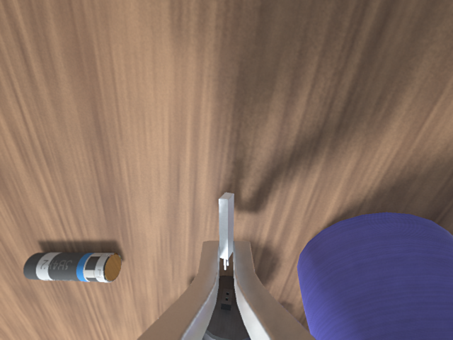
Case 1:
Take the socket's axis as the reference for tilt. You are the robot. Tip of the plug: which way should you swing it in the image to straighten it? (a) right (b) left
b

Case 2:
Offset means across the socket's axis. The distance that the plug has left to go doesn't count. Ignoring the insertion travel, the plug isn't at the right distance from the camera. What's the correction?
Bring it closer to the camera.

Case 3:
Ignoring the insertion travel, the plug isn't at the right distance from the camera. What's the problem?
It's too far from the camera.

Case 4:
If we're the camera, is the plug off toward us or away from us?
away from us

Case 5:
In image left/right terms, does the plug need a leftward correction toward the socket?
No

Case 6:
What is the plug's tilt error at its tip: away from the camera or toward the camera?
The tip is off by 11.6° toward the camera.

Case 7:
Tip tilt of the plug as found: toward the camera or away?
As found, the tip is tilted 11.6° toward the camera.
